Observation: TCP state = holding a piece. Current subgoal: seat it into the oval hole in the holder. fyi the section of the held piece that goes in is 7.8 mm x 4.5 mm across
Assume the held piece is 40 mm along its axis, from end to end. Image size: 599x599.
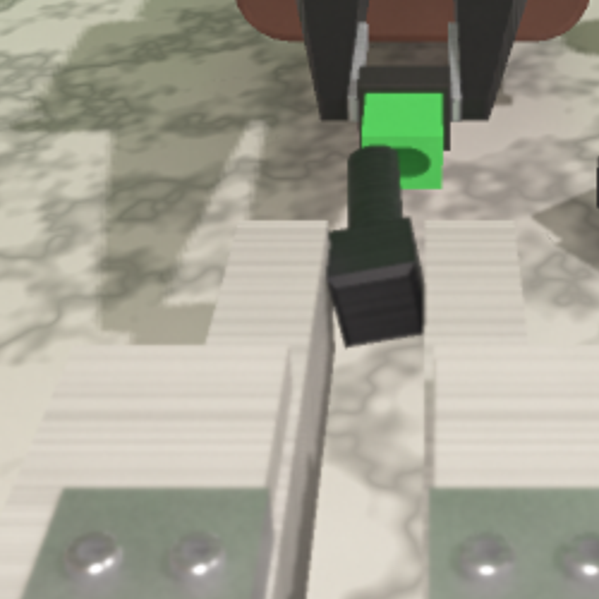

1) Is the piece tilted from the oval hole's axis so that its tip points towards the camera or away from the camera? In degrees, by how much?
Away, 0.3°
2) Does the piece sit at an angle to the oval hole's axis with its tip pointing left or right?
Left
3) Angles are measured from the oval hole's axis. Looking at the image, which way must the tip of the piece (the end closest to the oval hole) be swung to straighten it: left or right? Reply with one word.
right
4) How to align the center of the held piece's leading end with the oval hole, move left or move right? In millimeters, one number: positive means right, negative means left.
4.6
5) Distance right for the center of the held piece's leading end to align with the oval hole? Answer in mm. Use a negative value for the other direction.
4.6
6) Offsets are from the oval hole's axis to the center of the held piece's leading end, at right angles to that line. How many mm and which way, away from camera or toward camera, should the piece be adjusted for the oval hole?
3.2 mm away from the camera.
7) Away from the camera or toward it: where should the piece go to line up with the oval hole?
Away from it
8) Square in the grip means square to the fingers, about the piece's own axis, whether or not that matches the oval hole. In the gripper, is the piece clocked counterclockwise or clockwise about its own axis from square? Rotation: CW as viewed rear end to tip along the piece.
Counterclockwise
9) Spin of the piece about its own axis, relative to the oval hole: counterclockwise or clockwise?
Counterclockwise
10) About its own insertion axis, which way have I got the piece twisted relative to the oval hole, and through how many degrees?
Counterclockwise, through 9.9 degrees.
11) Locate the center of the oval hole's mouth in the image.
(402, 162)
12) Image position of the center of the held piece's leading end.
(372, 158)
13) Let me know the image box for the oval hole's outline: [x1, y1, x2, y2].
[374, 147, 430, 178]
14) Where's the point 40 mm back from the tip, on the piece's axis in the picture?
(379, 310)
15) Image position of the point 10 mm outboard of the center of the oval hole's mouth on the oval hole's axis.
(401, 194)
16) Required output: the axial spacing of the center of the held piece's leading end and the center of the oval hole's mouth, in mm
5.3 mm
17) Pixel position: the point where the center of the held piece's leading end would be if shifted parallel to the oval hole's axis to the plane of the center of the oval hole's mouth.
(374, 142)
